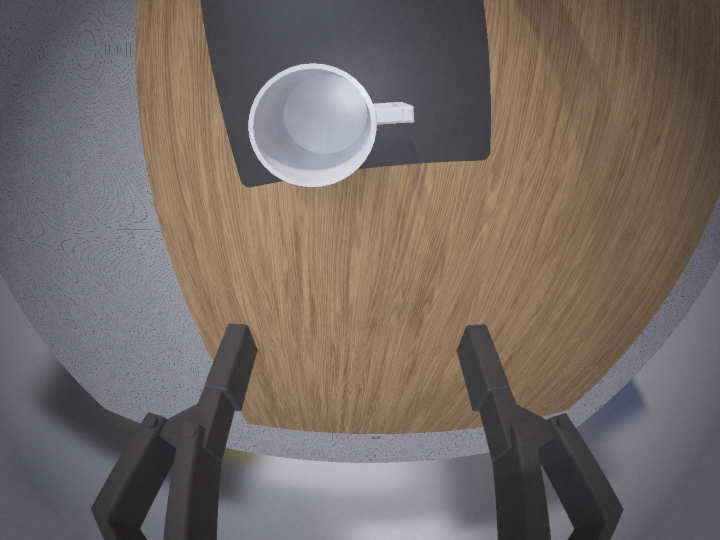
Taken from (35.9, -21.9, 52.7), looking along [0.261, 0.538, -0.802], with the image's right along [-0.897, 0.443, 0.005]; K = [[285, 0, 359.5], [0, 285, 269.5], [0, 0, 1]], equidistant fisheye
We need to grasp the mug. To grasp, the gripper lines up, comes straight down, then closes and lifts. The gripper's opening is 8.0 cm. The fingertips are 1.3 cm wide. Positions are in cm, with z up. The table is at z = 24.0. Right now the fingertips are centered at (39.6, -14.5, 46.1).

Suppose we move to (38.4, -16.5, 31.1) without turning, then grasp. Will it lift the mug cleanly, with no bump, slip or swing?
No.
